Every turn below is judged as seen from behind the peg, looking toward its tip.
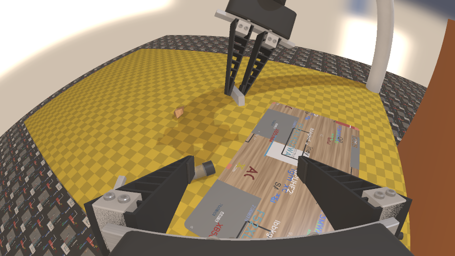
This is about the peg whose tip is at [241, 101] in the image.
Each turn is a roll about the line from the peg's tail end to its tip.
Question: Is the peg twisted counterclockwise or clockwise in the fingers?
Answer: clockwise
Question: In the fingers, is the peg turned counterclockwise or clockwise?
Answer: clockwise
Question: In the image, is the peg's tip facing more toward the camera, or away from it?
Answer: toward
